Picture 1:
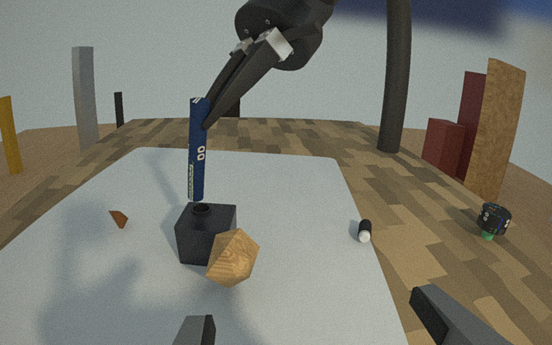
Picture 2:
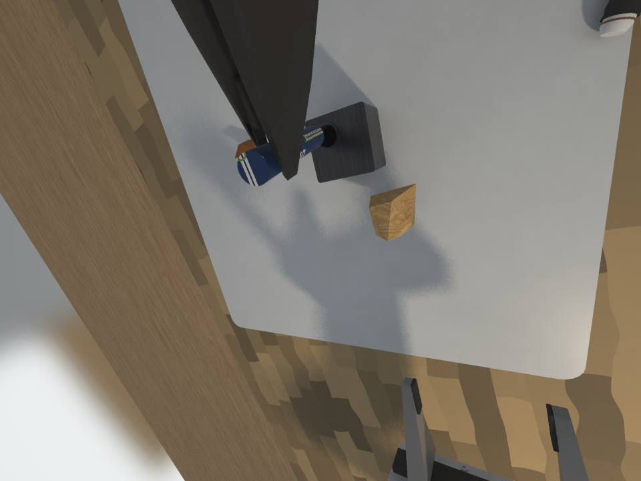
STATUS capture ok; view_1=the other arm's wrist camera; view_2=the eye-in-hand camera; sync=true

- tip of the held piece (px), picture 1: (195, 196)
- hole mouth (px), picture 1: (201, 207)
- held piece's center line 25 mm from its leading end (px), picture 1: (196, 174)
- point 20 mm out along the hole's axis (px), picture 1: (199, 189)
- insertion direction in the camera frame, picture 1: [-0.05, 0.92, 0.38]
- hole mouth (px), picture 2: (326, 136)
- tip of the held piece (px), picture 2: (314, 136)
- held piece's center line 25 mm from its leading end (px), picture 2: (303, 142)
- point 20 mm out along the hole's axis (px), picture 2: (314, 136)
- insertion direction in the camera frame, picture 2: [0.42, -0.35, 0.84]
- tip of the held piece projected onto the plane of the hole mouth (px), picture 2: (320, 136)
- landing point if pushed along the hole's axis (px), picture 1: (196, 206)
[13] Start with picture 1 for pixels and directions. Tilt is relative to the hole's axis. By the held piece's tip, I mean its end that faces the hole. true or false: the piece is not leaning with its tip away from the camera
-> false
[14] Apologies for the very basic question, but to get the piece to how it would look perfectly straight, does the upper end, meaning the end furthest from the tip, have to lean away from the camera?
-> Yes
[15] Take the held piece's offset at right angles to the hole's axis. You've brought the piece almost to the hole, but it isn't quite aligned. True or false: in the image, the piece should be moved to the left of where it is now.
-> False
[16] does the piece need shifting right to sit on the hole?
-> yes
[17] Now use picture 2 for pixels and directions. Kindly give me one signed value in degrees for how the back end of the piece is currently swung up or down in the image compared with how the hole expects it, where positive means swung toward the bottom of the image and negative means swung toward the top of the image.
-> +8°
